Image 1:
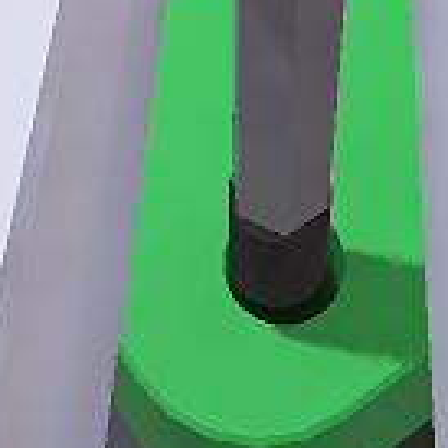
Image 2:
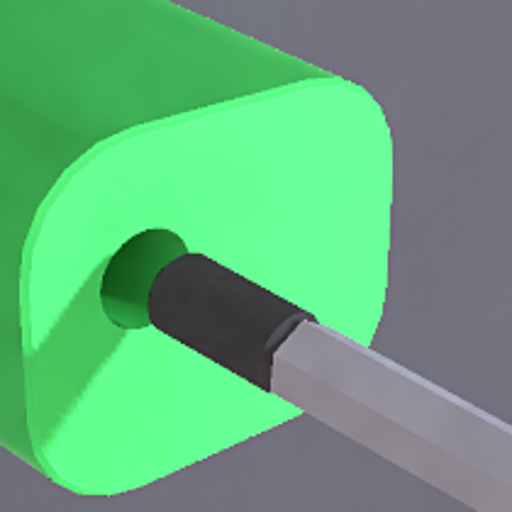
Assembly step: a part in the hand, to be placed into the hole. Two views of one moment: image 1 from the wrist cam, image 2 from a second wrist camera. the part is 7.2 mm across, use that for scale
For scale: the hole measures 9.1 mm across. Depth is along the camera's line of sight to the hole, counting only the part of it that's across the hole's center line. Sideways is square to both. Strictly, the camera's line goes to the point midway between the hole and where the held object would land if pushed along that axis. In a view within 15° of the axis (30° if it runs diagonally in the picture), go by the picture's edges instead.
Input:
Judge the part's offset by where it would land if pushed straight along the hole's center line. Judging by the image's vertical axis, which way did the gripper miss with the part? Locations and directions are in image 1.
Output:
Down
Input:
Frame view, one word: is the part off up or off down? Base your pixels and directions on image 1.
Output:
down
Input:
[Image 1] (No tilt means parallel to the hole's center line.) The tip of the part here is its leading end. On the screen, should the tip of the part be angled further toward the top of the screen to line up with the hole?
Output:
Yes
